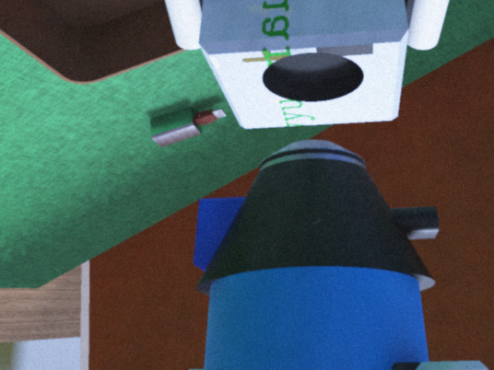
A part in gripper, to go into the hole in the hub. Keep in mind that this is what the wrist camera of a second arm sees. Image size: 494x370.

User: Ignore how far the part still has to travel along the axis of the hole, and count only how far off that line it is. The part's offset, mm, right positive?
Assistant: -0.7 mm
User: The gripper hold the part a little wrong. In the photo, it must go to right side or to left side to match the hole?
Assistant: Right side
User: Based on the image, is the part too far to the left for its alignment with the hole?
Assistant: Yes
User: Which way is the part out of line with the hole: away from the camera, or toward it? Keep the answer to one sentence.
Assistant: It is out of line toward the camera.
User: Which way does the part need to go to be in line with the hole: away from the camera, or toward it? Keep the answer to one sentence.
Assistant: It needs to go away from the camera.
